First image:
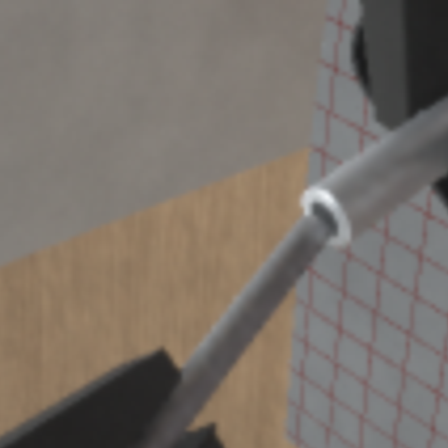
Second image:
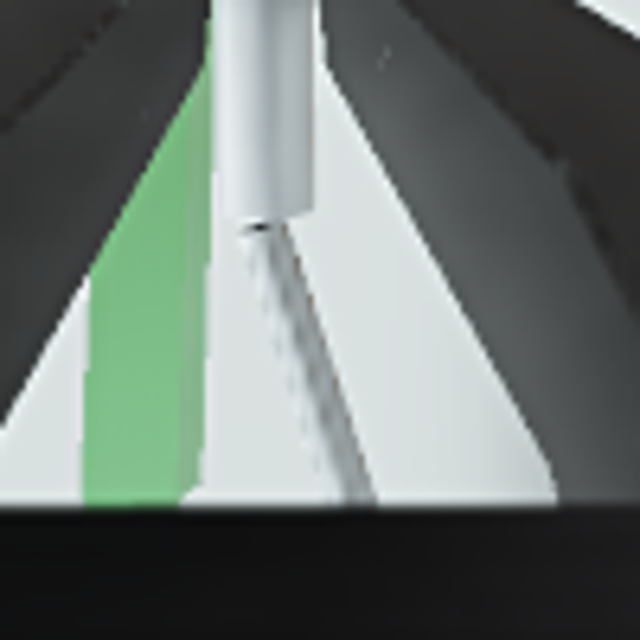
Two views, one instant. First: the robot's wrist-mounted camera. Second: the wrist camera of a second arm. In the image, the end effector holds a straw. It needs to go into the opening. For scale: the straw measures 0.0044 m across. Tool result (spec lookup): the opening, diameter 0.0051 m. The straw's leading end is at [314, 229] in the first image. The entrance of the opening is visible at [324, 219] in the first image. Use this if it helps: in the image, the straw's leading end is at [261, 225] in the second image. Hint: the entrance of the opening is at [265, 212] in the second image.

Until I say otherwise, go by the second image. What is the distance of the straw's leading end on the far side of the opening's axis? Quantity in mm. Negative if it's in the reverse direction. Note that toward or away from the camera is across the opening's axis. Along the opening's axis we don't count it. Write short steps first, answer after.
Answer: The second image: leading end at [261, 225], opening at [265, 212]
The first image: leading end at [314, 229], opening at [324, 219]
Let g be the gap along the axis, d the offset away from the second image's camera, and s the offset to the right in the second image
s ≈ -0.3 mm
In the second image it looks 1.1 mm out along the axis: 0.98 g - 0.21 d = 1.1
In the first image it looks 1.7 mm out along the axis: 0.87 g + 0.41 d - 0.28 s = 1.7
Solving: g = 1.4 mm, d = 1.1 mm
So: +1.1
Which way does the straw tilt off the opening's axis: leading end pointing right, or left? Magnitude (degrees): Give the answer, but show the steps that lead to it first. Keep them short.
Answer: Leading end at [261, 225]
20 mm back along its center line: [335, 454]
If it were straight, that would be at [262, 460]
The difference has a component of 72.4 px right
At about 11.92 px/mm, that's 72.4 / 11.92 = 6.1 mm
Its rear end leans asin(6.1 / 20) = 18° that way, so its leading end points left
So: left, 18°
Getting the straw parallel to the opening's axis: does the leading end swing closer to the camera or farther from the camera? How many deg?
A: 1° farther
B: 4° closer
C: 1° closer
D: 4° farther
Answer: B
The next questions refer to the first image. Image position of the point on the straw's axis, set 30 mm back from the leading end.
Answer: [185, 397]
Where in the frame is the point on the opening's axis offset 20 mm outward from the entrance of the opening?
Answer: [199, 308]
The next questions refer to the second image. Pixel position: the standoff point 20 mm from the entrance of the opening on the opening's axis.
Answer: [266, 448]
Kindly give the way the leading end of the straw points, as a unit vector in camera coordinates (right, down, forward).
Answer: [-0.31, -0.95, 0.01]
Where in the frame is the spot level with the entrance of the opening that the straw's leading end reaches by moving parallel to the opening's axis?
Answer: [261, 209]
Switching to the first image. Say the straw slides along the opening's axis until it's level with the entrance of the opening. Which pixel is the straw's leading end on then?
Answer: [322, 223]
